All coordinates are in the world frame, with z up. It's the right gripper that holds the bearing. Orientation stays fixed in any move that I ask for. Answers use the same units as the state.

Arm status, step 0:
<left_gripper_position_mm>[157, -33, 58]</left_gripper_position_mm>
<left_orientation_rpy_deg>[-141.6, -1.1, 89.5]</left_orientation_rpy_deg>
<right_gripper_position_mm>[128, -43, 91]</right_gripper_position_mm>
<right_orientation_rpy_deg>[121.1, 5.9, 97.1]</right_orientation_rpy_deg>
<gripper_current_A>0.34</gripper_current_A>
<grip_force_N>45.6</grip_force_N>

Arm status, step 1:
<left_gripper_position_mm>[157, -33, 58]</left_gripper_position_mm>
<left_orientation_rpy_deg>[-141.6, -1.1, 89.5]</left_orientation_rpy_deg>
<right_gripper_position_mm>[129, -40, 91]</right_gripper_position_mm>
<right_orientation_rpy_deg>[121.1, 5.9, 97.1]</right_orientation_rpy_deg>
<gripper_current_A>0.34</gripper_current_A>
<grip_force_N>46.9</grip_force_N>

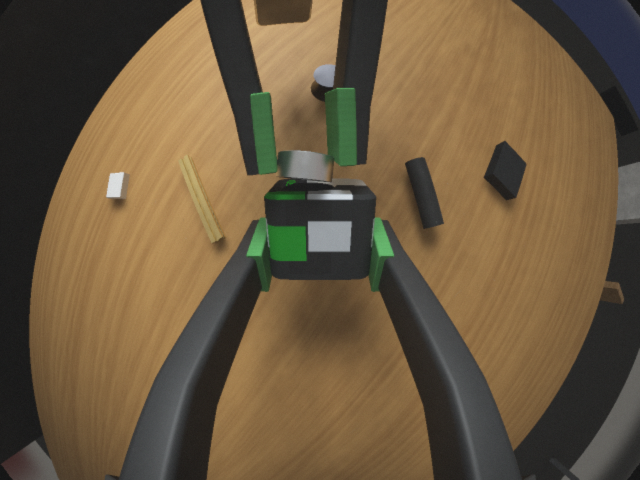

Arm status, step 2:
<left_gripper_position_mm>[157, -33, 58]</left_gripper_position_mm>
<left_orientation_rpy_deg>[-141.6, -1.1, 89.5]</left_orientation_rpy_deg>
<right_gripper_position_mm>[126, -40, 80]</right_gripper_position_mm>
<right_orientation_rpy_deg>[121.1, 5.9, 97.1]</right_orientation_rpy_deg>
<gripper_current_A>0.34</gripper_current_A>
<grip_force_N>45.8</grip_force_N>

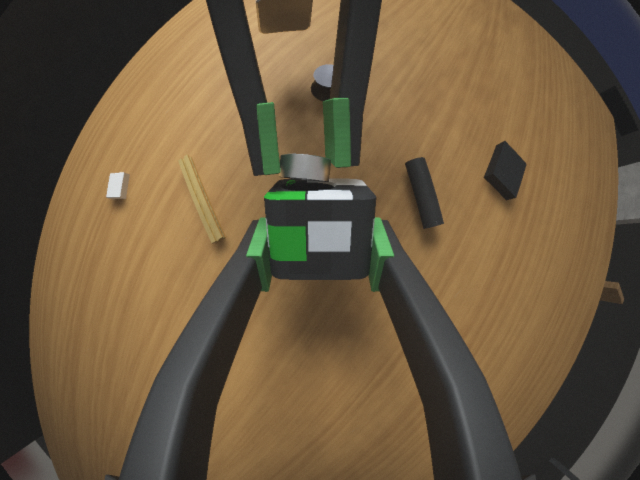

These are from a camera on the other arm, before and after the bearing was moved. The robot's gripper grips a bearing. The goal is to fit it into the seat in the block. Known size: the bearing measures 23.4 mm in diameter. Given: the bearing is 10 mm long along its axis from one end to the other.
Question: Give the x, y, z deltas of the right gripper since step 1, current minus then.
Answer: [-3, 0, -11]
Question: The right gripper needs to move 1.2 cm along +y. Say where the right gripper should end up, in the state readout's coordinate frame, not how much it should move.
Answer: [126, -28, 80]
